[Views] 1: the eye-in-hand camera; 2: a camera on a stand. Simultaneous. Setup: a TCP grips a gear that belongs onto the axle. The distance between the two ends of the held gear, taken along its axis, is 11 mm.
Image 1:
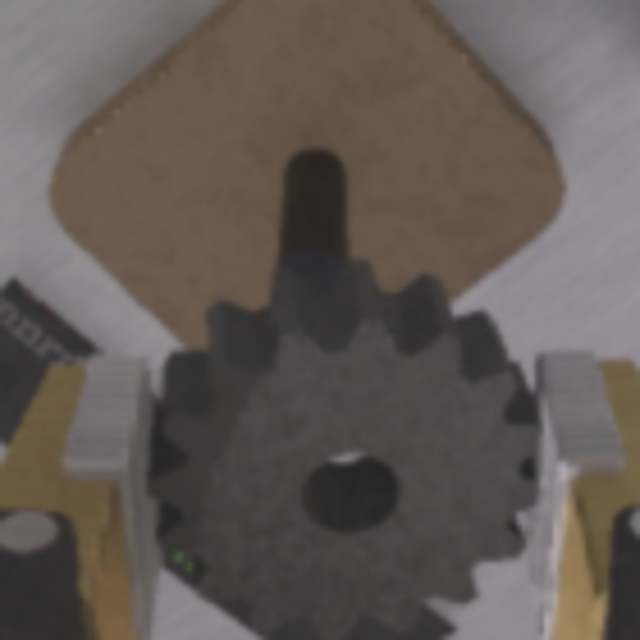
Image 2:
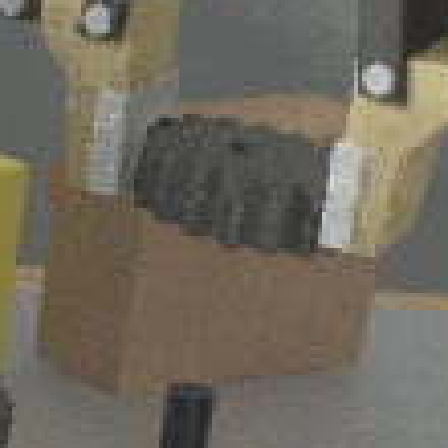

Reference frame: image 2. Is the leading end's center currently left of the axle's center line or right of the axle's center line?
right
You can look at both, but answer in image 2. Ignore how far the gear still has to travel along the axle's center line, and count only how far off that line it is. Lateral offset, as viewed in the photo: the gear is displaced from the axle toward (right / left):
Right
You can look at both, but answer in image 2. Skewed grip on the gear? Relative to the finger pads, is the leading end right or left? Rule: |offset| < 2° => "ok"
left
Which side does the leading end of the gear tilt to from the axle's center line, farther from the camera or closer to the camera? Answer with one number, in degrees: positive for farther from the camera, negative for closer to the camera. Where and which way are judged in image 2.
2
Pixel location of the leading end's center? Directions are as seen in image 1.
(339, 424)
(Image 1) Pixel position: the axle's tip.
(312, 280)
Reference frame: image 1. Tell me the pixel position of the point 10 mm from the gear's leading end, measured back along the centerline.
(350, 487)
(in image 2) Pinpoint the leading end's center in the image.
(238, 217)
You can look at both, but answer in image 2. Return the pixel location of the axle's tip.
(191, 390)
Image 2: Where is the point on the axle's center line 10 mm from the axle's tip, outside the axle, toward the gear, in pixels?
(201, 333)
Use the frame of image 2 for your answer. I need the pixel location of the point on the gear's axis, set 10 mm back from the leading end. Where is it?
(254, 157)
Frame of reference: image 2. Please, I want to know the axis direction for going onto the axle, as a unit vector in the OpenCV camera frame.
[-0.10, 0.87, 0.48]
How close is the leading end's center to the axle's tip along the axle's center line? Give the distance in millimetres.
30.0 mm
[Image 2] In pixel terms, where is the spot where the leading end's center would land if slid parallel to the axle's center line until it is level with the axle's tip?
(209, 393)
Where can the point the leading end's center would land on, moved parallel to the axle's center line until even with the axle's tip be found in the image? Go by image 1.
(338, 274)
